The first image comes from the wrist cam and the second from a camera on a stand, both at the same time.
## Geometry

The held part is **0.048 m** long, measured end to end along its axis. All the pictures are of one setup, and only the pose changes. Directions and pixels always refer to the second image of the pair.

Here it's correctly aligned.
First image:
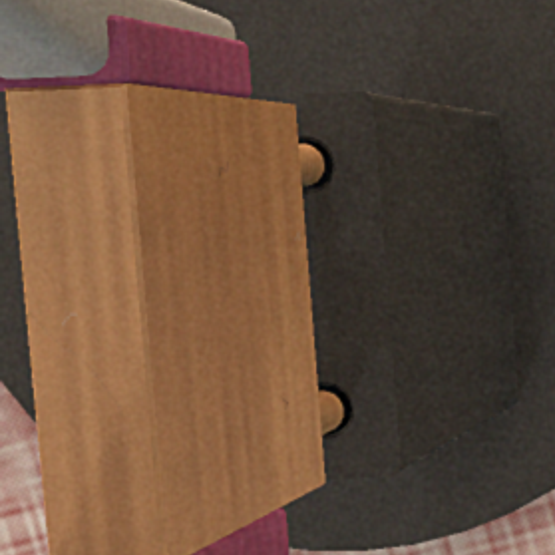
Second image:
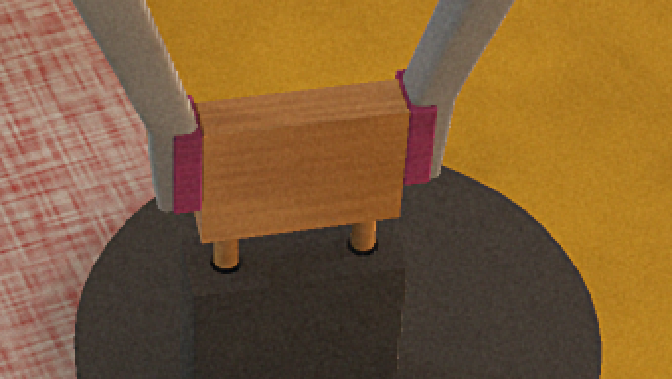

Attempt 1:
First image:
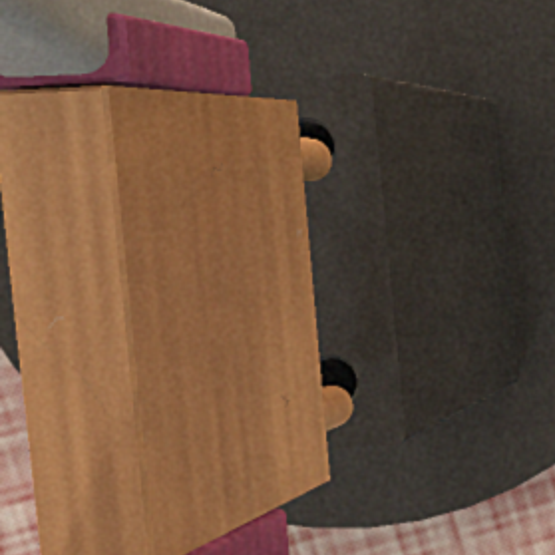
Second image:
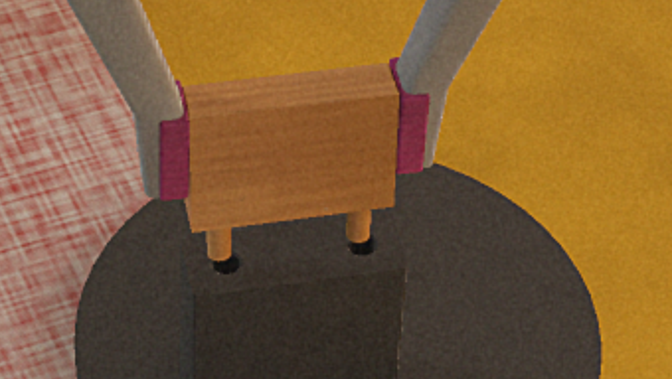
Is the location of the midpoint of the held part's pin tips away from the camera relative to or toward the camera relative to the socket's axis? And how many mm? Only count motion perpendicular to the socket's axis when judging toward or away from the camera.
toward, 4 mm
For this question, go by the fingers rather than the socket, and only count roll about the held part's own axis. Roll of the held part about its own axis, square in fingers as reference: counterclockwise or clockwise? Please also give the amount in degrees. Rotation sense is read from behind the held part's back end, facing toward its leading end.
0 degrees
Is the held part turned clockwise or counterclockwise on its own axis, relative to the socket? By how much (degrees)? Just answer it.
clockwise, 1 degree
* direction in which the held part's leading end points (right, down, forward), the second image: [-0.05, 0.76, 0.65]
